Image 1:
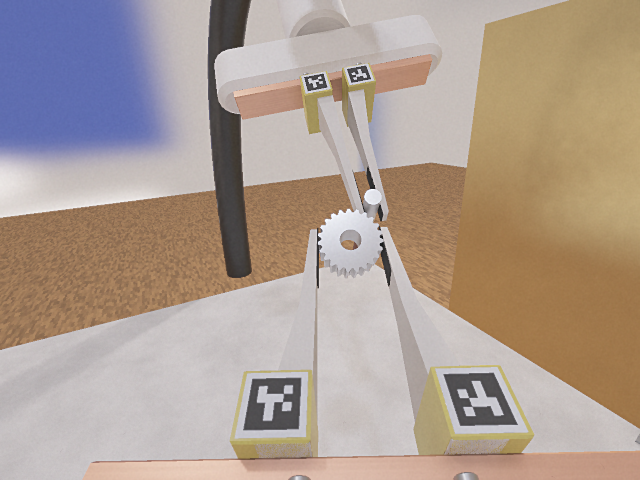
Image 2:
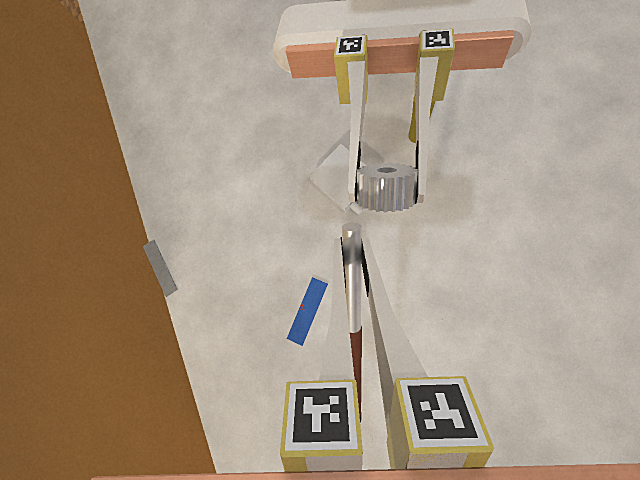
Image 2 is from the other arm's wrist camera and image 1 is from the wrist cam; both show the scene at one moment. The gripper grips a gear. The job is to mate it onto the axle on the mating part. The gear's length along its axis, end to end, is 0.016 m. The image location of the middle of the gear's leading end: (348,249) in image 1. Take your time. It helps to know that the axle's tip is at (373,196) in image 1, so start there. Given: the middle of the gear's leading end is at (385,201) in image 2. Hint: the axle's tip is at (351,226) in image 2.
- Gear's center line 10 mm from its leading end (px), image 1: (349,243)
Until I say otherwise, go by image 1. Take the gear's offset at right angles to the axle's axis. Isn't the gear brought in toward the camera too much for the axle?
Yes
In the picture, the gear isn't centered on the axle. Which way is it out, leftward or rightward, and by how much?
Leftward, 6.1 mm
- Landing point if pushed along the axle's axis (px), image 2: (385,203)
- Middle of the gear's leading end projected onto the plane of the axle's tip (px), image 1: (348,249)
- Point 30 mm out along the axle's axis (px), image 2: (351,157)
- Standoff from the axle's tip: 1.0 mm
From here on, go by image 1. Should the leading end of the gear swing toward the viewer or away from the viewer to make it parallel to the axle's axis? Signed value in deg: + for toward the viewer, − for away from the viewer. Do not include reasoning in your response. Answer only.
1.2
